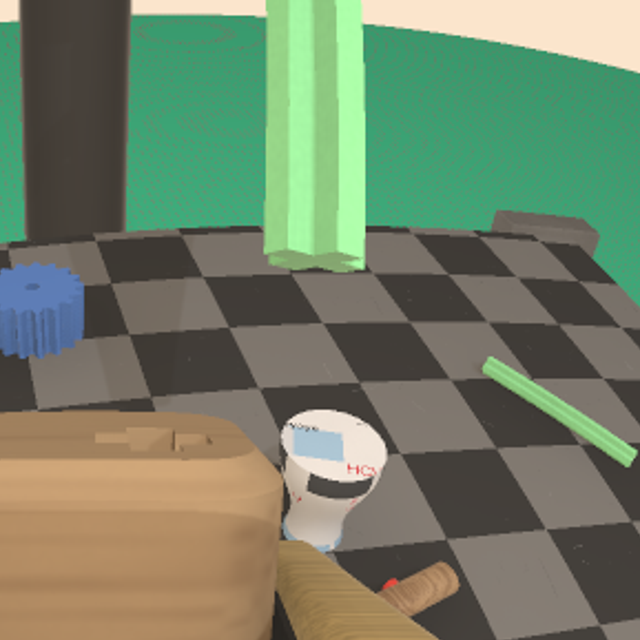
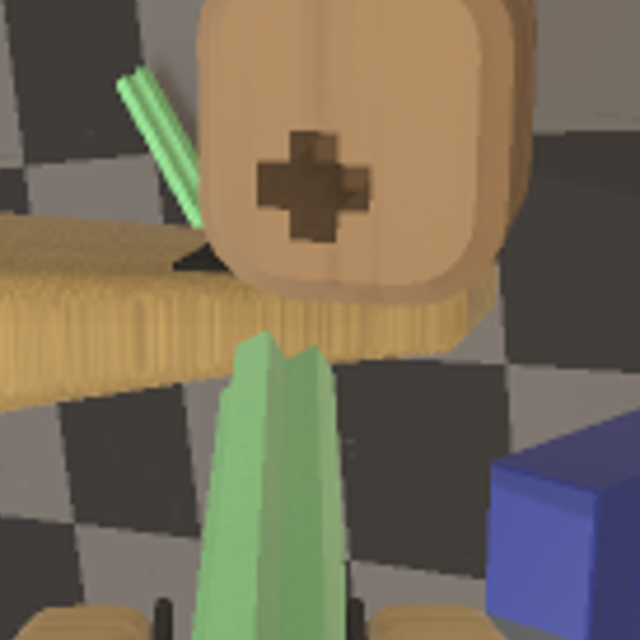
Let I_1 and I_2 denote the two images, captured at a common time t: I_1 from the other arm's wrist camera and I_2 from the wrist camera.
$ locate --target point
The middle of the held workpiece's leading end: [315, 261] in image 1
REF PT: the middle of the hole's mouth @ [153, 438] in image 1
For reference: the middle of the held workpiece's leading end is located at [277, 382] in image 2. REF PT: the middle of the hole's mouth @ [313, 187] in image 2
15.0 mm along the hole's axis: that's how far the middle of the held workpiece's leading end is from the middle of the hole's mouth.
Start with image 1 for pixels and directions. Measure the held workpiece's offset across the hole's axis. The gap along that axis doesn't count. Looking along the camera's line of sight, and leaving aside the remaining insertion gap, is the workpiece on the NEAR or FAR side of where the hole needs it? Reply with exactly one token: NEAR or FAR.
FAR
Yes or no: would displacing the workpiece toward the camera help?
Yes
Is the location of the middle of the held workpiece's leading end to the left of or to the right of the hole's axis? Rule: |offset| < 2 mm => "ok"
right
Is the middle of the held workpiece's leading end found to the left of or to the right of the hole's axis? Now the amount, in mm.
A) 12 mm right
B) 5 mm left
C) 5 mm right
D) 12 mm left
A
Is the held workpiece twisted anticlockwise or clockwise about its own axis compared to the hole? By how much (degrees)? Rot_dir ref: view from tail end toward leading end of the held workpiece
27.2° anticlockwise
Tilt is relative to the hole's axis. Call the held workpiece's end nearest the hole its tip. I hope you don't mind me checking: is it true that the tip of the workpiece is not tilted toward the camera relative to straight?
No
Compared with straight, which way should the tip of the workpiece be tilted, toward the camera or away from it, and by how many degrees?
Away from the camera, 11.8°
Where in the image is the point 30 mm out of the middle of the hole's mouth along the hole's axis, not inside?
[157, 69]
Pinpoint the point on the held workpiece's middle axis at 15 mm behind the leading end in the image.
[316, 93]
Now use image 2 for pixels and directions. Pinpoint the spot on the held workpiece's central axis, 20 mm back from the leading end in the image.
[274, 478]
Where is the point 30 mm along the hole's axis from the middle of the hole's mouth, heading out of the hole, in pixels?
[226, 263]
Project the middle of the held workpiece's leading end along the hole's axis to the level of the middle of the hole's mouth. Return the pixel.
[315, 334]
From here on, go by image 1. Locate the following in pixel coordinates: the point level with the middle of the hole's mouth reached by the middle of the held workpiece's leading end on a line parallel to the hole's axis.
[305, 442]
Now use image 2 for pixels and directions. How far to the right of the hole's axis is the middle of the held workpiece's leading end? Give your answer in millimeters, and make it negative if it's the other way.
0
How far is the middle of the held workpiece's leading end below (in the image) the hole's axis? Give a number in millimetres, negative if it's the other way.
13
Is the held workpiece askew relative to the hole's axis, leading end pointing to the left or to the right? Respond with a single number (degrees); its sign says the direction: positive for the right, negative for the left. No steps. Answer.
-11.5
